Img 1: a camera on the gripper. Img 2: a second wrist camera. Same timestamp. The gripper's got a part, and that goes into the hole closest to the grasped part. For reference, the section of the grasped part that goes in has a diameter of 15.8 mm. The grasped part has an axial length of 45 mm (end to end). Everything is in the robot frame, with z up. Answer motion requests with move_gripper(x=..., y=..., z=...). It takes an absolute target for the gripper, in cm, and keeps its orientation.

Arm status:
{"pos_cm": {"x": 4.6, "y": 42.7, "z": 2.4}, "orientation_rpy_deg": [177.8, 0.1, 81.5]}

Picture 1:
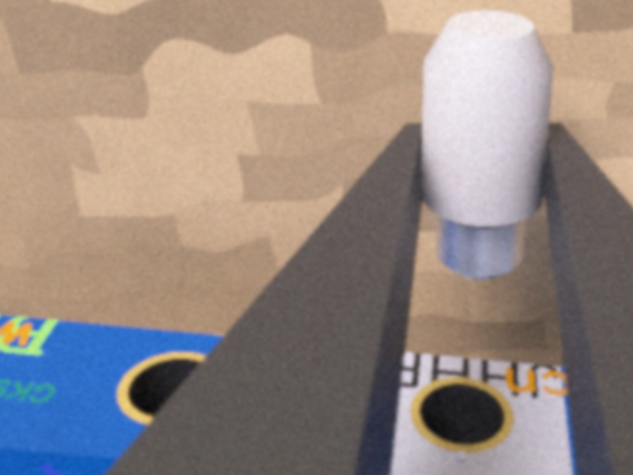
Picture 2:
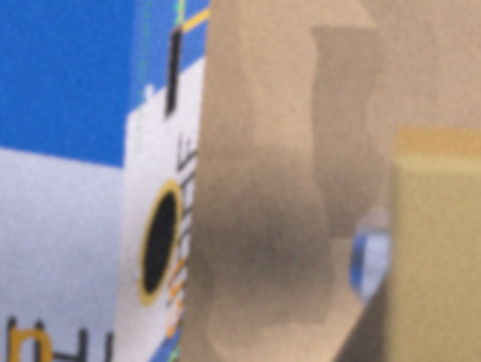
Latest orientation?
[177.8, 0.1, 81.5]
